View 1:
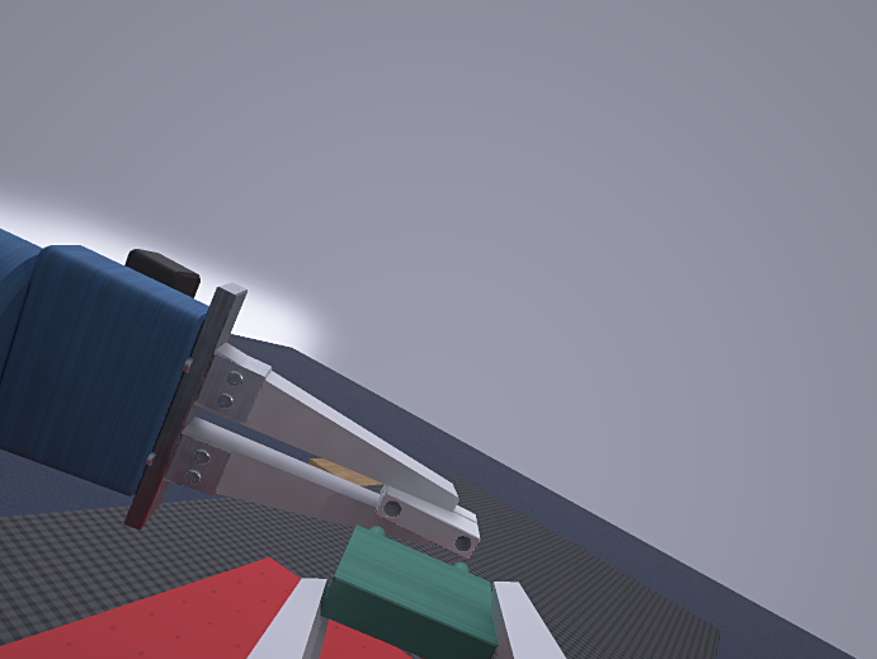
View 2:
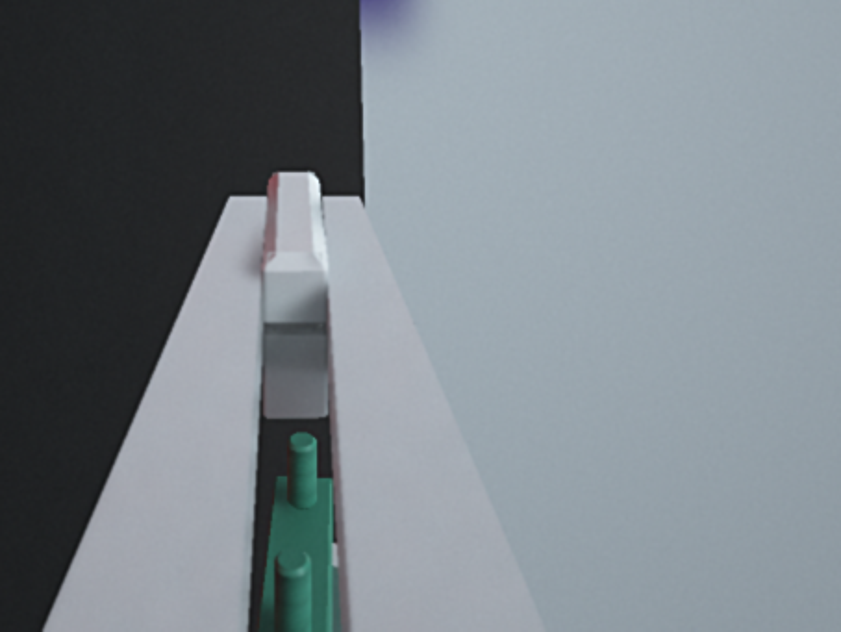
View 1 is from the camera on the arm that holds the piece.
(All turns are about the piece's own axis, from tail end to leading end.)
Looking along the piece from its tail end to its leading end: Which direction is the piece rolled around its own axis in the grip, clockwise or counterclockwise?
Clockwise
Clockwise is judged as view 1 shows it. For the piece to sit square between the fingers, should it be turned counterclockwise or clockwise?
Counterclockwise
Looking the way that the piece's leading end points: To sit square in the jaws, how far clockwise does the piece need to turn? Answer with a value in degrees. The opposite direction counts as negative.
-22
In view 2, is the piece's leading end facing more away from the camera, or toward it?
Toward
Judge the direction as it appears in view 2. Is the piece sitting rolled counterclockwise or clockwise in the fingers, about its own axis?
Counterclockwise
